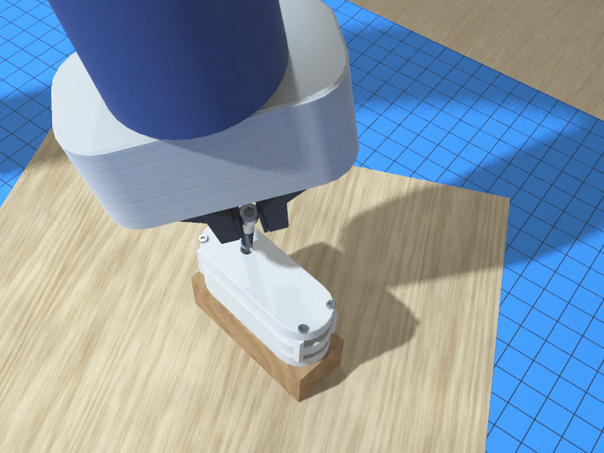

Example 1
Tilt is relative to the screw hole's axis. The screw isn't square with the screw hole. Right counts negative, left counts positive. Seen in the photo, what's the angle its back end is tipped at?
-2°
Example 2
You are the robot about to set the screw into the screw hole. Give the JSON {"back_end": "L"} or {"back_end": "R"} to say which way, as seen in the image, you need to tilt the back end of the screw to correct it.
{"back_end": "L"}
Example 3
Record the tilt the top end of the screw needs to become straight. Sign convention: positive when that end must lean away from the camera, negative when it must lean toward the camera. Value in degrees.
17°
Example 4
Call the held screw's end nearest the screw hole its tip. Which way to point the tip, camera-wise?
Toward the camera.
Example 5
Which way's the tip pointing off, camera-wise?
Away from the camera.
